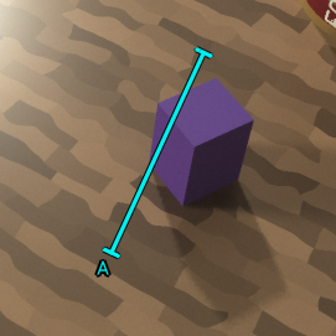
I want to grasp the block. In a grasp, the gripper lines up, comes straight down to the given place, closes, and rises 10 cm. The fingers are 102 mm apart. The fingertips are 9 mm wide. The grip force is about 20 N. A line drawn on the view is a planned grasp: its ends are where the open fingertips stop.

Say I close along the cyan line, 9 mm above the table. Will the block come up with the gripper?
No.
